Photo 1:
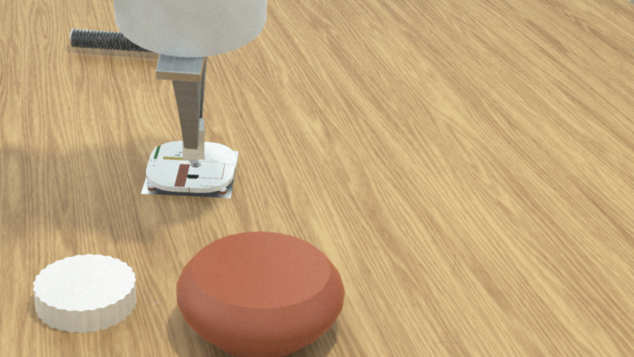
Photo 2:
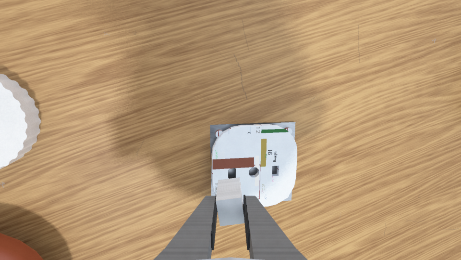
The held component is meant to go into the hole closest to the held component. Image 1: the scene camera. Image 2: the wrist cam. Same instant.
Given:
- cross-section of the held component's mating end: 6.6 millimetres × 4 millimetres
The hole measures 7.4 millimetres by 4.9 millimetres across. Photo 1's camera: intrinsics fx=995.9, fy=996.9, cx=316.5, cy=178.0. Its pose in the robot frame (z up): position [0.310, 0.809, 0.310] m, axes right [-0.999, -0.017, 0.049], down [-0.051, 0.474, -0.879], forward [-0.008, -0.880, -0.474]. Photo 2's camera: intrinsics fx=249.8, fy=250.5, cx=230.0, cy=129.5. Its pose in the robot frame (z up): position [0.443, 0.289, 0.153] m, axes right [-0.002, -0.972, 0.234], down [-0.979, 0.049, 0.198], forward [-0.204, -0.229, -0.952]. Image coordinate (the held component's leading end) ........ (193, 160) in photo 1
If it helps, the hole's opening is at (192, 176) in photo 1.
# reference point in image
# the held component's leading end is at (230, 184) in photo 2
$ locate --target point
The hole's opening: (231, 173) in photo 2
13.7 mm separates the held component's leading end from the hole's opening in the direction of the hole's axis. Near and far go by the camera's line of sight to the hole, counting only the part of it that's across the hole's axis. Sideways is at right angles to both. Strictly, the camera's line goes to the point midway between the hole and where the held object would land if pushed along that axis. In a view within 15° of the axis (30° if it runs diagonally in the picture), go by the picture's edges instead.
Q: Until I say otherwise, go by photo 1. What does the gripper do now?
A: Tilt the held component's tail end 9° to the far side, pivoting on its leading end. Roll it 8° clockwise, as seen from its tail end. Shift the held component 0.8 mm left and 3.3 mm to the far side. Then push it straight in.
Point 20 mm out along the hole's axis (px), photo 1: (192, 149)
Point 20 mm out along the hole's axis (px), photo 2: (237, 186)
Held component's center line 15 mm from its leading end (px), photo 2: (230, 197)
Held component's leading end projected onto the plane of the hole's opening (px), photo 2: (227, 175)
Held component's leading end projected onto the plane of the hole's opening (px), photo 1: (194, 179)

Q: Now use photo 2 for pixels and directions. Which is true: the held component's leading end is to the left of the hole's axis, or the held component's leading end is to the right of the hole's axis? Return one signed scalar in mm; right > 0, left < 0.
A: -3.4

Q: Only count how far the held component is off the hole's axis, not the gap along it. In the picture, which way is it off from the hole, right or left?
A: left
